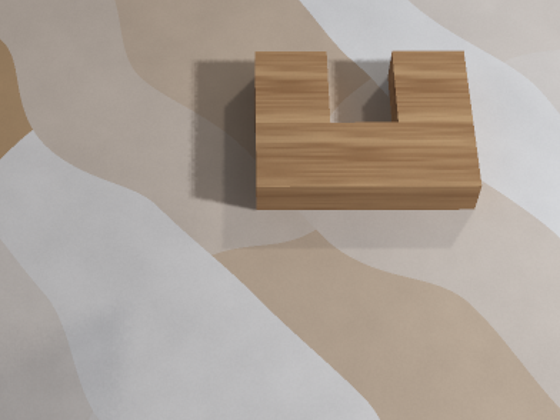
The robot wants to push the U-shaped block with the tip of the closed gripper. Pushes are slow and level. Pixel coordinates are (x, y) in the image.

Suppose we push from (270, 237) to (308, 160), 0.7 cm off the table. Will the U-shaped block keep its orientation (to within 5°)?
No
